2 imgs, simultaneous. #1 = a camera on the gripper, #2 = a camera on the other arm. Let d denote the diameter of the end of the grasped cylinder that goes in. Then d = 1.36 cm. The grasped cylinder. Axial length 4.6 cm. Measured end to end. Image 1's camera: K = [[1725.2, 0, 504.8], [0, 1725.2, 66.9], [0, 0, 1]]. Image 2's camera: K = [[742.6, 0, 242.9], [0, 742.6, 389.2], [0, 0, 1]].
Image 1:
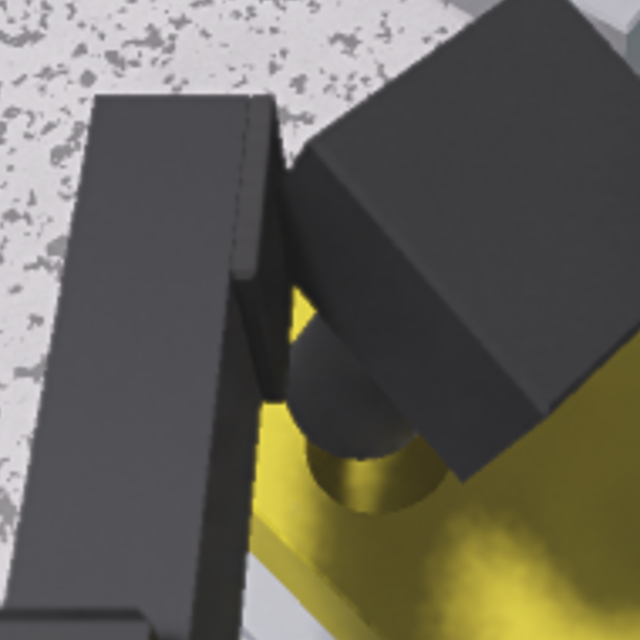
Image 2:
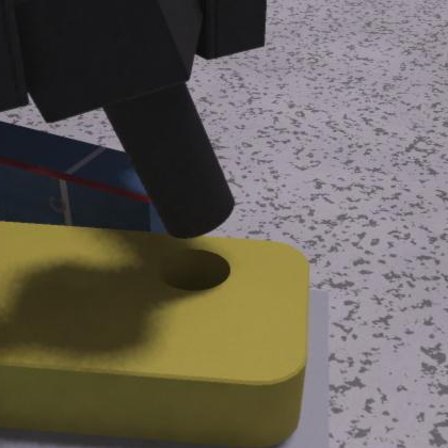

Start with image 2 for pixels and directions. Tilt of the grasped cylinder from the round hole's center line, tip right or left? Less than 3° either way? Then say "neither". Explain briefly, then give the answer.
Tip at [199, 213]
30 mm back along its center line: [126, 58]
If it were straight, that would be at [198, 39]
The difference has a component of 71.3 px left
At about 6.55 px/mm, that's 71.3 / 6.55 = 10.9 mm
Its top leans asin(10.9 / 30) = 21° that way, so its tip points right
Final answer: right

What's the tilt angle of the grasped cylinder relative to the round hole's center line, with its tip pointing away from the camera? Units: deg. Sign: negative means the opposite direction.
5

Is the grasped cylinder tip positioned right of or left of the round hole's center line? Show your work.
Tip at [199, 213], round hole at [193, 269]
Gap along the axis ≈ 11.6 mm
Pushed straight in, it lands at [199, 266]
Its miss has a component of 6.1 px right
Scale that way ≈ 5.23 px/mm
Offset = 6.1 / 5.23 = 1.2 mm
Final answer: right
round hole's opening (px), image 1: [380, 441]
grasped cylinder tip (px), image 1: [357, 384]
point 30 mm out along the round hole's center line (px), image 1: [359, 277]
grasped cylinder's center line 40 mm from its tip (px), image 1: [515, 210]
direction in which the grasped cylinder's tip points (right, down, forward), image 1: [-0.34, 0.45, 0.82]
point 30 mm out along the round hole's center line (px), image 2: [191, 115]
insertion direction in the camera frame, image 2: [-0.03, 0.73, 0.68]
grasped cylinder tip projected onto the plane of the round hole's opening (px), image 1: [365, 441]
